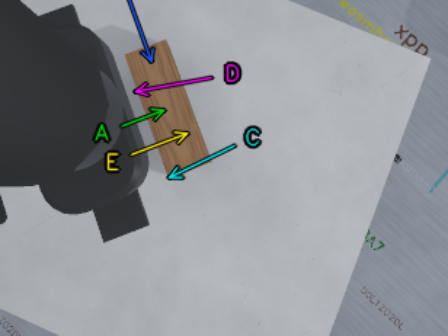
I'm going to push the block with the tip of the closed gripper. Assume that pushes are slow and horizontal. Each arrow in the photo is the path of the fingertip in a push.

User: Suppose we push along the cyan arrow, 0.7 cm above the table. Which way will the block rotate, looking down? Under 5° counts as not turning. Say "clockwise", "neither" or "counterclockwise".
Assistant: clockwise
